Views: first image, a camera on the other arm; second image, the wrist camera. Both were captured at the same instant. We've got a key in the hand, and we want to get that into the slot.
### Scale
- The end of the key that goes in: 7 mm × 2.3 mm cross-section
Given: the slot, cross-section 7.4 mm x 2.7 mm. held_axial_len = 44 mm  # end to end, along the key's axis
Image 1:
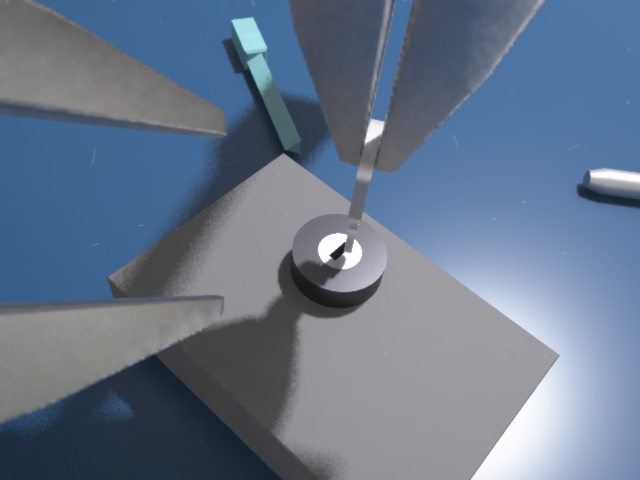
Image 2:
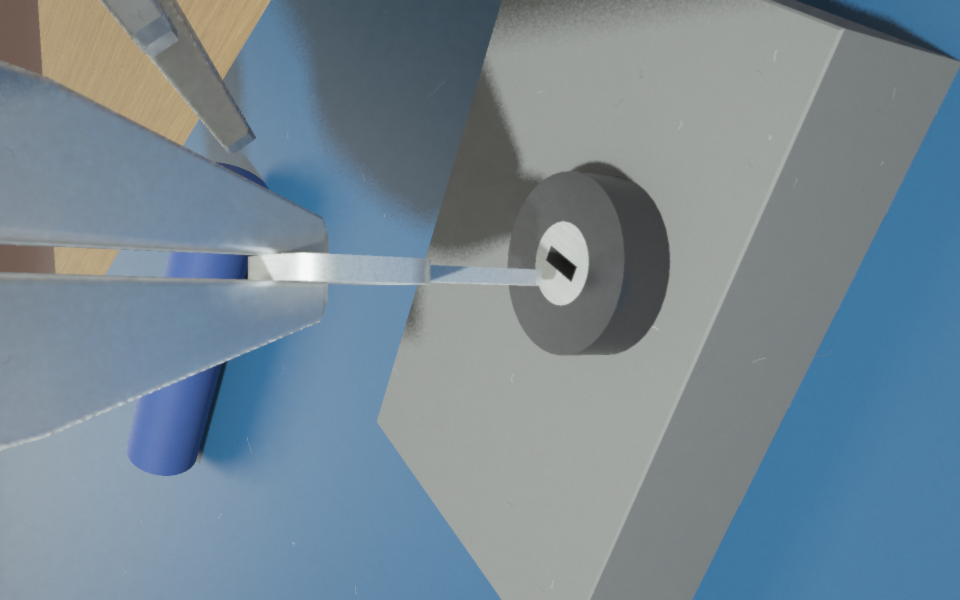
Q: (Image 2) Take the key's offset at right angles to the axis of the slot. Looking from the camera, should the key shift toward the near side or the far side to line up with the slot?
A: Near side

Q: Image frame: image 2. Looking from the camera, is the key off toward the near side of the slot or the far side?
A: Far side

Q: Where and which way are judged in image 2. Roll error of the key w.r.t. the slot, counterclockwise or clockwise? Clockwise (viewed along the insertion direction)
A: counterclockwise

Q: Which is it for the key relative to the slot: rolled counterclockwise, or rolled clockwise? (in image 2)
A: counterclockwise

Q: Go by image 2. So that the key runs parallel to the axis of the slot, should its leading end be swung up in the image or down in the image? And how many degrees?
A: 0°
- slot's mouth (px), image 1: [340, 251]
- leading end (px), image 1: [348, 250]
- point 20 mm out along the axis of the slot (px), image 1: [348, 208]
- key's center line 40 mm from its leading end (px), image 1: [370, 152]
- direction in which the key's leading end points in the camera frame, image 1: [-0.10, 0.59, 0.80]
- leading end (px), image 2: [537, 278]
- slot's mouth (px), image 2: [561, 263]
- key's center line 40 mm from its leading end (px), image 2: [295, 269]
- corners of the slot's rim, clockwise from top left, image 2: [551, 245], [577, 266], [571, 282], [545, 260]
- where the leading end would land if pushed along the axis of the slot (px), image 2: [555, 278]
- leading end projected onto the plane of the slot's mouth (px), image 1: [346, 256]
